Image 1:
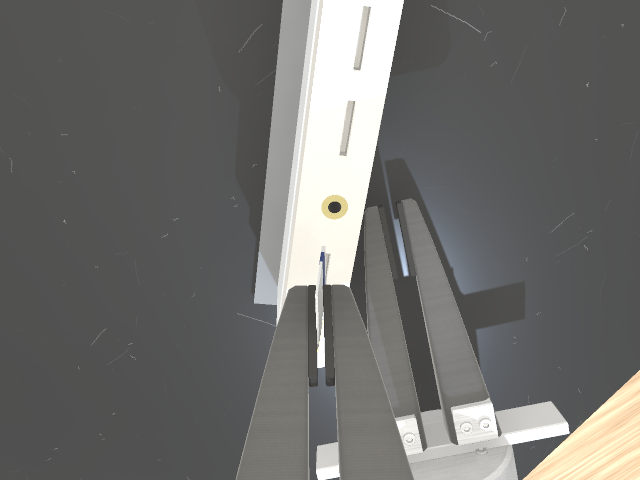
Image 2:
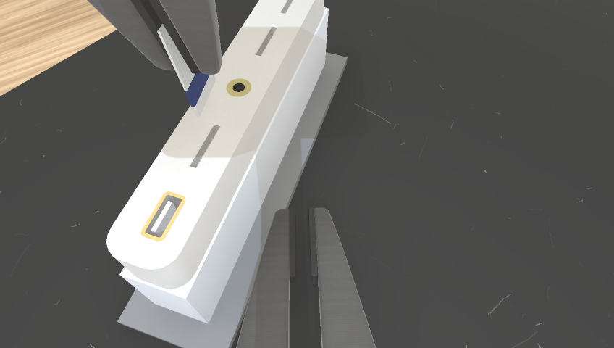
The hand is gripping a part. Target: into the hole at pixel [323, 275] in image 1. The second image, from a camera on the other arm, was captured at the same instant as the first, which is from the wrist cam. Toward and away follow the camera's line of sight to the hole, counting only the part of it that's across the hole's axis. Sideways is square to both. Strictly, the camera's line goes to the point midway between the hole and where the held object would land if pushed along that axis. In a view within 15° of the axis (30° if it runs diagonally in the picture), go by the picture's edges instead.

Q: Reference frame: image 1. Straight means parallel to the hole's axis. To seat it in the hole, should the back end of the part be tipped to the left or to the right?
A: right
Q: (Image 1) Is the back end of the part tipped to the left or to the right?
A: left
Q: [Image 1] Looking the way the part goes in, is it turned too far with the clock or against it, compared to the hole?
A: Against it
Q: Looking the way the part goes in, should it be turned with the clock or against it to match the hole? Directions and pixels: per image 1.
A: With it
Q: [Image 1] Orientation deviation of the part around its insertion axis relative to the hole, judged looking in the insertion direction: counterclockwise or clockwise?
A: counterclockwise
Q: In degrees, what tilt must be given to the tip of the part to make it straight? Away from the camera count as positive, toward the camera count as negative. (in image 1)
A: -3°
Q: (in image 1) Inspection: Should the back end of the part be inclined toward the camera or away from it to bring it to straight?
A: The back end should be inclined 3° away from the camera.
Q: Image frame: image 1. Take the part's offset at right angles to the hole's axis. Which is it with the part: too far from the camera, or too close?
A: Too close to the camera, 9.4 mm.
